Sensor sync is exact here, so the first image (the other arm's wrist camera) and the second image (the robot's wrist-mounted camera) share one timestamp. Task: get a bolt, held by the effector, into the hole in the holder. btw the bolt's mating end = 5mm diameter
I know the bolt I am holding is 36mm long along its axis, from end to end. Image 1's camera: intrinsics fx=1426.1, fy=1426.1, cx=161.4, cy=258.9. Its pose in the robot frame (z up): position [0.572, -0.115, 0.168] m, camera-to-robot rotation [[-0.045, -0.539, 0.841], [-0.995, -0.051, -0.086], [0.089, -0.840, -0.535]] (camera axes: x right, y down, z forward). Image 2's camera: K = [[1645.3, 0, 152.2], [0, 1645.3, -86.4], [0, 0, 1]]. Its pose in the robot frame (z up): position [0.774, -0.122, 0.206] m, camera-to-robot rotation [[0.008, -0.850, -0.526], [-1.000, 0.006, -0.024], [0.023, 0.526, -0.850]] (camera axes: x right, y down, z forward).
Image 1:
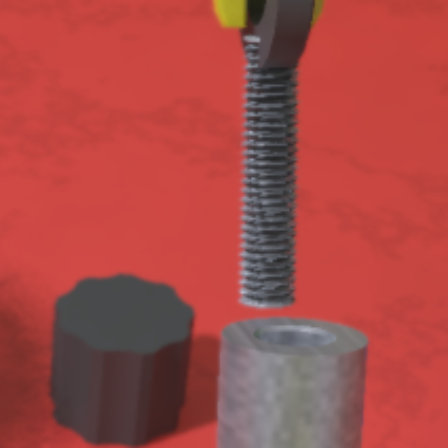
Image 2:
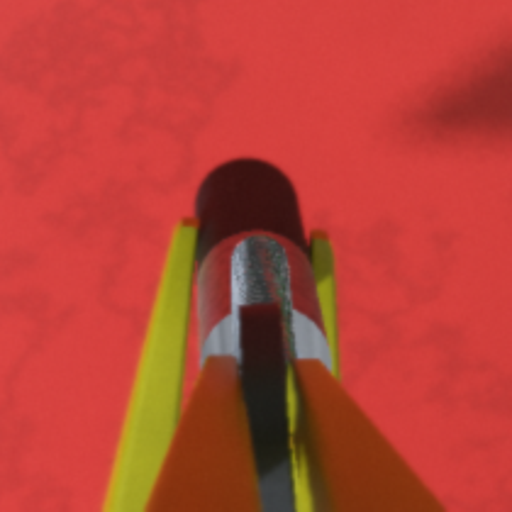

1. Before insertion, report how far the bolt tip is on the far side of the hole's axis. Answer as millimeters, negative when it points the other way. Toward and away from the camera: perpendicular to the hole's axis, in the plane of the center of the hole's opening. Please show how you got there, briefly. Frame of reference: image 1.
Image 1: tip at (267, 302), hole at (294, 335)
Image 2: tip at (259, 259), hole at (265, 365)
Let g be the gap along the axis, d the offset away from image 1's camera, and s the offset to the right in image 1
s ≈ -2.4 mm
In image 1 it looks 2.7 mm out along the axis: 0.97 g + 0.26 d = 2.7
In image 2 it looks -8.9 mm out along the axis: 0.45 g - 0.86 d + 0.26 s = -8.9
Solving: g = 0.2 mm, d = 9.7 mm
Final answer: 9.7
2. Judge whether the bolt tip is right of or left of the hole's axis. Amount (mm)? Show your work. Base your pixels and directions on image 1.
Tip at (267, 302), hole at (294, 335)
Gap along the axis ≈ 0.2 mm
Pushed straight in, it lands at (267, 304)
Its miss has a component of 28.5 px left
Scale that way ≈ 12.08 px/mm
Offset = 28.5 / 12.08 = 2.4 mm
Final answer: 2.4 mm left
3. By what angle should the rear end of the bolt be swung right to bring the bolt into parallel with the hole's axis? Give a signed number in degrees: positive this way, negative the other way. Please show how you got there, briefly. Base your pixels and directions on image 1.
Tip at (267, 302)
20 mm back along its center line: (272, 70)
If it were straight, that would be at (278, 70)
The difference has a component of 6.9 px left
At about 12.0 px/mm, that's 6.9 / 12.0 = 0.6 mm
Its rear end leans asin(0.6 / 20) = 2° that way, so its tip points right
Final answer: 2
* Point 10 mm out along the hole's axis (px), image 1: (301, 211)
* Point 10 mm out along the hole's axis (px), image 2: (272, 421)
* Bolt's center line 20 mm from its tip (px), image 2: (265, 367)
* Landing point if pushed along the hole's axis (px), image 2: (259, 258)
